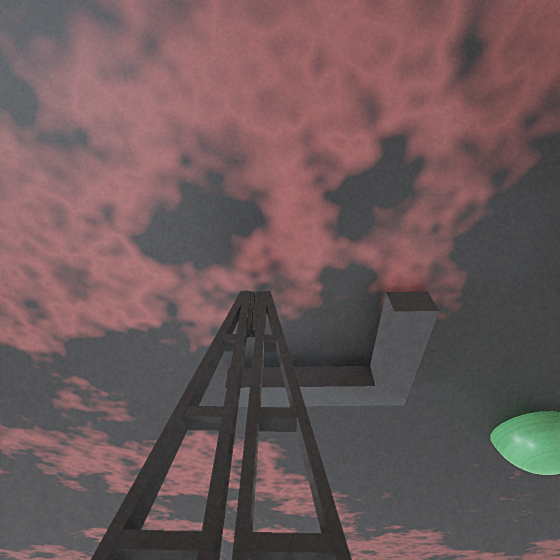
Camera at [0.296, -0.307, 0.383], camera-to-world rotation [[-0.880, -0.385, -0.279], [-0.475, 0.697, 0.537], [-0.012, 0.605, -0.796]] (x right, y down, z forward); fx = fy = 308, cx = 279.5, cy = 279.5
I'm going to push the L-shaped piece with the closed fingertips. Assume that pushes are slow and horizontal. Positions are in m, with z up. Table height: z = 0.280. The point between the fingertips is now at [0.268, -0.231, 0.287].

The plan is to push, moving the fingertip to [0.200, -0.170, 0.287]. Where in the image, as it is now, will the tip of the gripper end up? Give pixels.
[315, 410]

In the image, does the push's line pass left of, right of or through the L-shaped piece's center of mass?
Left of it

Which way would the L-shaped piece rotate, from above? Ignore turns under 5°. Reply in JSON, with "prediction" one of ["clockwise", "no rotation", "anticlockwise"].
{"prediction": "anticlockwise"}
